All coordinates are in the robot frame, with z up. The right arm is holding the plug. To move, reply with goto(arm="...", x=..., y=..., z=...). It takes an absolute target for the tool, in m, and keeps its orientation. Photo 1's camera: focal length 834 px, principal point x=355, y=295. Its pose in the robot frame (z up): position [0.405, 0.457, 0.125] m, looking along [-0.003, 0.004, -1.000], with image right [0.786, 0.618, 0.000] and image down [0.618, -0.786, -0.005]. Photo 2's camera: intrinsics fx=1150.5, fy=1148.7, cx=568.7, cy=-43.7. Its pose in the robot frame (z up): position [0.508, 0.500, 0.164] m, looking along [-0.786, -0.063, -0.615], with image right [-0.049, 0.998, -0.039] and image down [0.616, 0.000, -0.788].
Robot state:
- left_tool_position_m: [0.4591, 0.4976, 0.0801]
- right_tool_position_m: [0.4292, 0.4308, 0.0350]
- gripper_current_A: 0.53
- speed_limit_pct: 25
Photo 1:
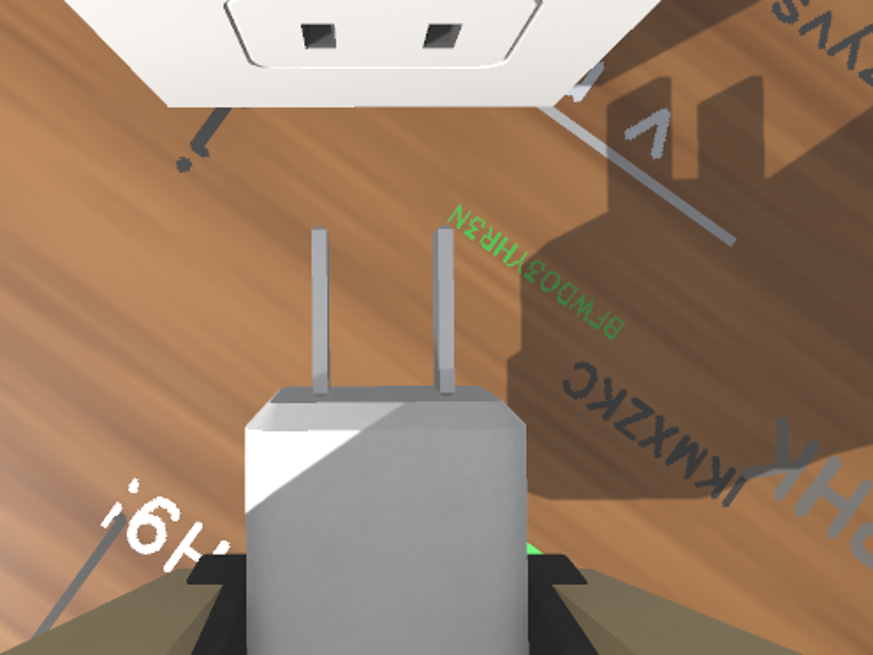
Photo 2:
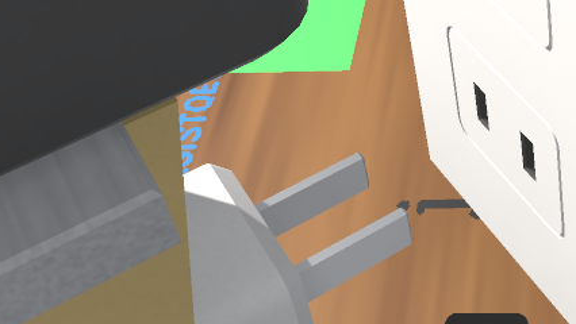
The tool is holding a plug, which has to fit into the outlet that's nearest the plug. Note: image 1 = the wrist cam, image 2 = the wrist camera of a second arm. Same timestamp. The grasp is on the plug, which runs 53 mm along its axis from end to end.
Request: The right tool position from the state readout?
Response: [0.4292, 0.4308, 0.0350]

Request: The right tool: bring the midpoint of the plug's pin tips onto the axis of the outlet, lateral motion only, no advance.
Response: goto(arm="right", x=0.4292, y=0.4308, z=0.0354)

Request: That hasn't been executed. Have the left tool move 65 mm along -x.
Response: goto(arm="left", x=0.3941, y=0.4976, z=0.0801)
